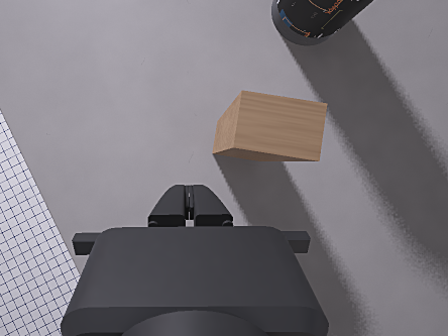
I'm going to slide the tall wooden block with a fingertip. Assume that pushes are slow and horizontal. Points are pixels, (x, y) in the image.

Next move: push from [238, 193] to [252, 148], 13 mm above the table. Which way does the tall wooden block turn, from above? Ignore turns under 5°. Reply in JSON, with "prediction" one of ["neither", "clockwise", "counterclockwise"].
{"prediction": "counterclockwise"}
